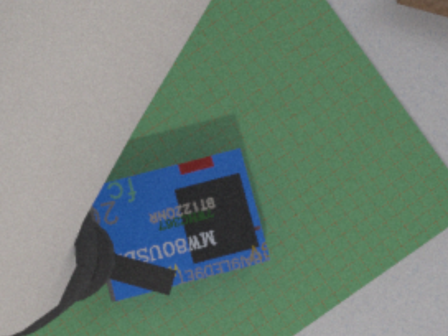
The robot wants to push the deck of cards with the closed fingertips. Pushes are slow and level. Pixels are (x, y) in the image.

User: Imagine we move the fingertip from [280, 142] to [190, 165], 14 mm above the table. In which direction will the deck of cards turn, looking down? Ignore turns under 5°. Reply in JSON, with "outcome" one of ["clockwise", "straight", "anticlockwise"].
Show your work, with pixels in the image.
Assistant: In the image, it goes mostly left.
The center of mass is at [176, 224].
The push's line passes above the center of mass.
Pushing left, above the center of mass, turns it counterclockwise.
Answer: {"outcome": "anticlockwise"}
